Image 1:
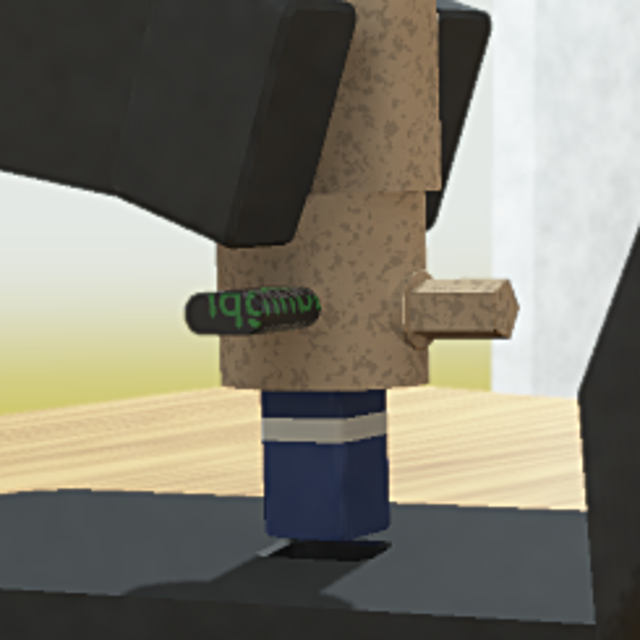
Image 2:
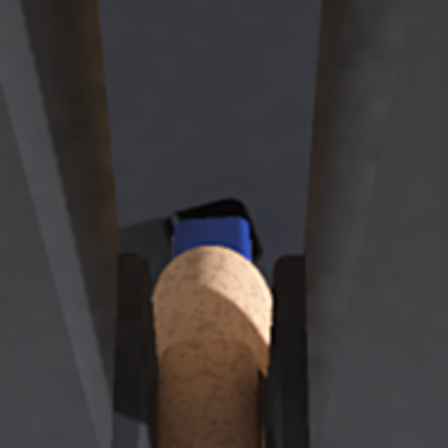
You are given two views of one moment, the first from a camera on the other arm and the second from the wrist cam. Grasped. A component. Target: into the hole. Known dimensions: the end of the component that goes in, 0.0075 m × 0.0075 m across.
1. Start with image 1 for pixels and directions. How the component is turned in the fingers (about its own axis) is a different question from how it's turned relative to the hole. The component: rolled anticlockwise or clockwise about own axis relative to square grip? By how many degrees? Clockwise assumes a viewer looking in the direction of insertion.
3.8 degrees anticlockwise
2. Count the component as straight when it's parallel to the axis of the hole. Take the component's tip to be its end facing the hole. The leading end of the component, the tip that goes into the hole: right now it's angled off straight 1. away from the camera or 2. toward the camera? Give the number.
2
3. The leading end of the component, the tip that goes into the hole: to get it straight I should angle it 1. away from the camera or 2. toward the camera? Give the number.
1
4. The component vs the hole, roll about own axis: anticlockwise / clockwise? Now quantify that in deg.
14.5 degrees clockwise
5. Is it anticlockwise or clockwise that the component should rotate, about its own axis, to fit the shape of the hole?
anticlockwise
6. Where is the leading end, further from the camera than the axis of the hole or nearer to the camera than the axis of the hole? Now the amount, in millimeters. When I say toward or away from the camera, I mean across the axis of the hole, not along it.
0.0 mm
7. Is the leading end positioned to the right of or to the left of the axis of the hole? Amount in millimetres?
0.1 mm right
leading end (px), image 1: (328, 532)
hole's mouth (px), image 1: (326, 548)
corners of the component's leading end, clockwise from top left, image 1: (259, 536), (312, 523), (396, 527), (344, 542)
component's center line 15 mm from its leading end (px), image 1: (321, 334)
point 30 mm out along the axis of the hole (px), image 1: (324, 149)
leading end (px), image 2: (213, 247)
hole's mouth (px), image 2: (212, 238)
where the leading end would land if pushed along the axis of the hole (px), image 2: (213, 239)
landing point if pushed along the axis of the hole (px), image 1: (328, 548)
